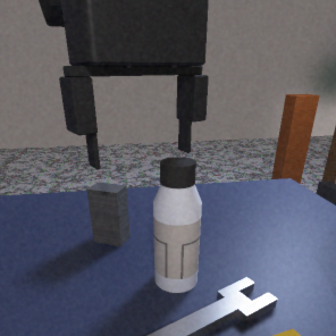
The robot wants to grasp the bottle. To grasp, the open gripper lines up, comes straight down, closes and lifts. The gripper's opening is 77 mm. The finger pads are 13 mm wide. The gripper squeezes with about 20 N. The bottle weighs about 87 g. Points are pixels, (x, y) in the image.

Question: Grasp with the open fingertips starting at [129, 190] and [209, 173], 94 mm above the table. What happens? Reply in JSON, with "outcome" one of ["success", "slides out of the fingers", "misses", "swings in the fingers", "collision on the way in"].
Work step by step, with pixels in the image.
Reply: Way in: clear.
The fingers overlap it by 18 mm from their tips.
Width at the pads: 27 mm
Once gripped, the pads press on it about 5° from head-on.
Weight: about 87 g
Center of mass: [176, 232], 8 mm horizontally from the middle of where it's gripped
The pads can hold that.
Answer: {"outcome": "success"}
